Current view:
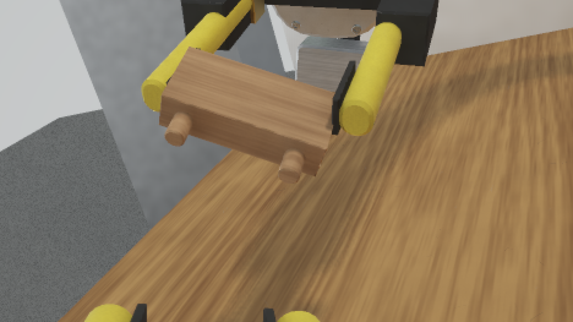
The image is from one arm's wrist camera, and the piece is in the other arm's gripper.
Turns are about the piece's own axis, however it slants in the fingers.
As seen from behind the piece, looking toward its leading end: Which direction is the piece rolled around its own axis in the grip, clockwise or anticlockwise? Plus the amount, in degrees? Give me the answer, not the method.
anticlockwise, 17°
